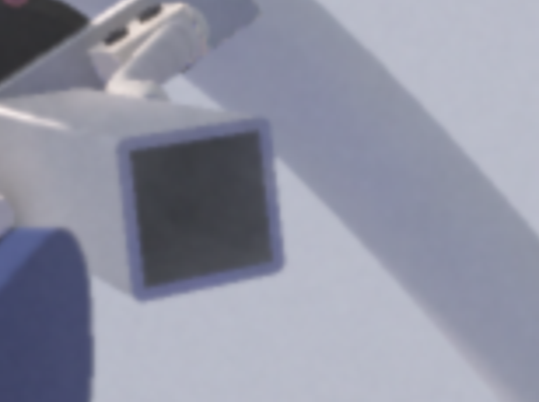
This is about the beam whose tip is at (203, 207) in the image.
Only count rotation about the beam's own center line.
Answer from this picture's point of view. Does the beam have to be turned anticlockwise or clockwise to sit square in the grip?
anticlockwise
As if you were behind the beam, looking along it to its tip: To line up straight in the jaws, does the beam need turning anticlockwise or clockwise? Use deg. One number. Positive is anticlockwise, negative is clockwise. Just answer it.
-26.3
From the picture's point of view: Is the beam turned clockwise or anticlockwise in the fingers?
clockwise
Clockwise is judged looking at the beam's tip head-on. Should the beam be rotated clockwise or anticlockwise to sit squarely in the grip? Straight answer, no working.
anticlockwise
